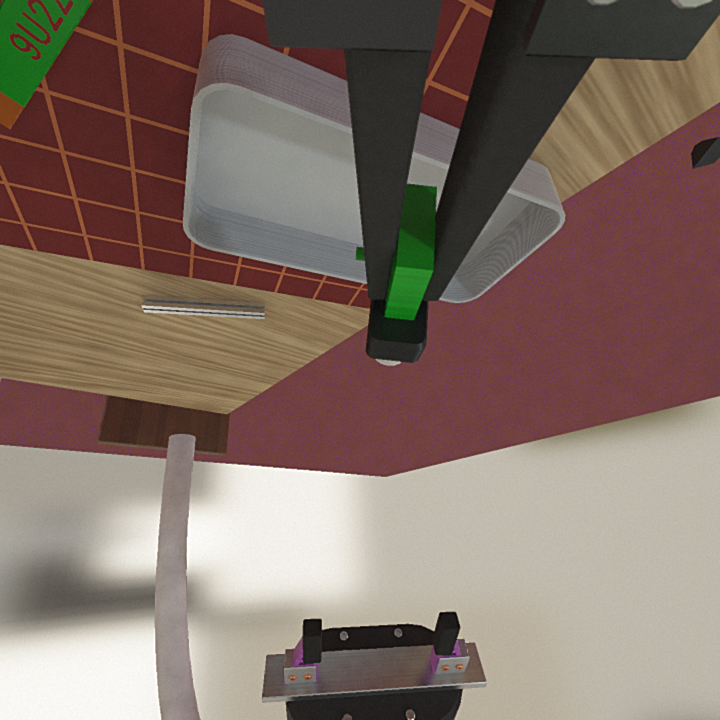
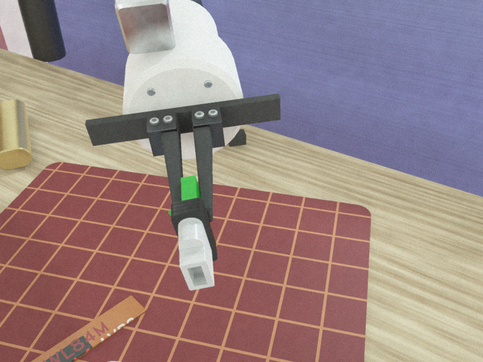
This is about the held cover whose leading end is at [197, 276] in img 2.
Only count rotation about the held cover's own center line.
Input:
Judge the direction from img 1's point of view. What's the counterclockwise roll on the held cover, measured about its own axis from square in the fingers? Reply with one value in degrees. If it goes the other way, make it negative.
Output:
-5
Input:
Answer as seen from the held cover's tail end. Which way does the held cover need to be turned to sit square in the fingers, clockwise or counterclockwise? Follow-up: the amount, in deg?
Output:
5° counterclockwise
